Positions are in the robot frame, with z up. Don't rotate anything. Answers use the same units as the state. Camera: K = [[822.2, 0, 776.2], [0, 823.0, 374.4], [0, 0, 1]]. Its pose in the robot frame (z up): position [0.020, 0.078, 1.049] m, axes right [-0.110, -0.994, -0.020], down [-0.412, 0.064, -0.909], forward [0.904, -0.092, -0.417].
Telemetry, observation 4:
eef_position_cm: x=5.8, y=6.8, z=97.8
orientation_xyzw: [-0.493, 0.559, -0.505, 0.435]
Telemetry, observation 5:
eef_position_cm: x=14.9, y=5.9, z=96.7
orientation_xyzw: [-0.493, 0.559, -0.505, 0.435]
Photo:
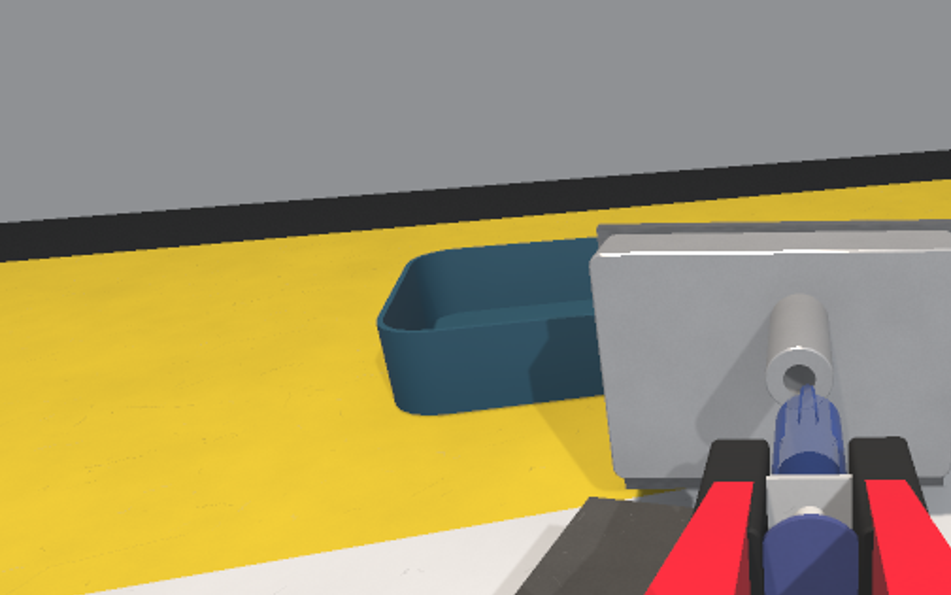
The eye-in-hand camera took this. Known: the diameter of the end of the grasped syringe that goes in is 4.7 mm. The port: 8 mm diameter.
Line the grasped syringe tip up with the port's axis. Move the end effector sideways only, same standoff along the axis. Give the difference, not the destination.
x=0.0, y=0.2, z=0.3
